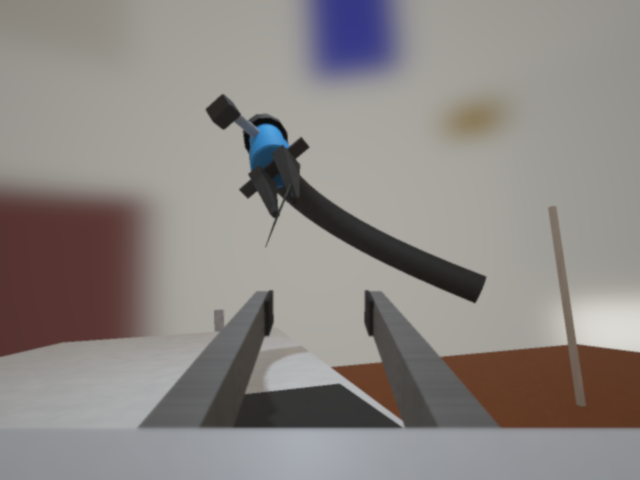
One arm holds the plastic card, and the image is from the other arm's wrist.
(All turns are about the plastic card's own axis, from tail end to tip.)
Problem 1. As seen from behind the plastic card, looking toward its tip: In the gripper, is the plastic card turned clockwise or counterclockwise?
clockwise
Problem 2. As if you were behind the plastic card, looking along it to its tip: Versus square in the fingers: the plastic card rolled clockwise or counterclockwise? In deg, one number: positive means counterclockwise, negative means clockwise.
-28
